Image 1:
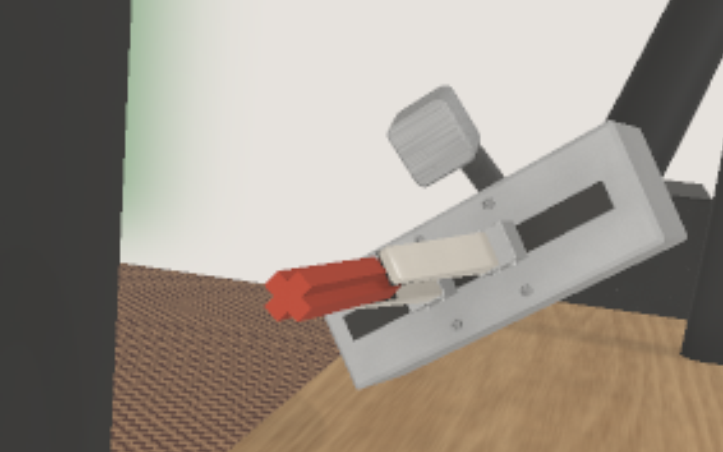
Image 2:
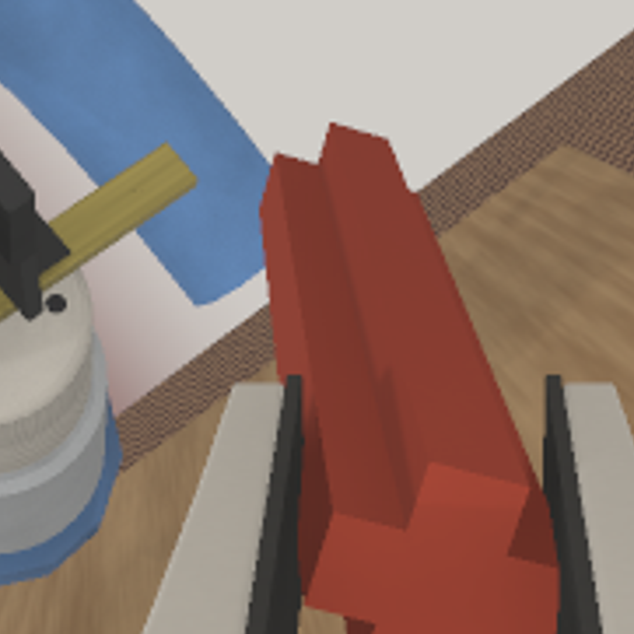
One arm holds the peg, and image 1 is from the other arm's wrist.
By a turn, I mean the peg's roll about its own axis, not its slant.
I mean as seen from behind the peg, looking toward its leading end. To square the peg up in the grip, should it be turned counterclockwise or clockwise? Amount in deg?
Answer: 17 deg counterclockwise
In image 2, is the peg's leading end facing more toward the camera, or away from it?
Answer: away
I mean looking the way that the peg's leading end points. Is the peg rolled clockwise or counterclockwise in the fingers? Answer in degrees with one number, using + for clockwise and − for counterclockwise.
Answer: 17
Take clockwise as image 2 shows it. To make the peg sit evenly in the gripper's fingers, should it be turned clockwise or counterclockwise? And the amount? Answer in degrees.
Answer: 17 deg counterclockwise
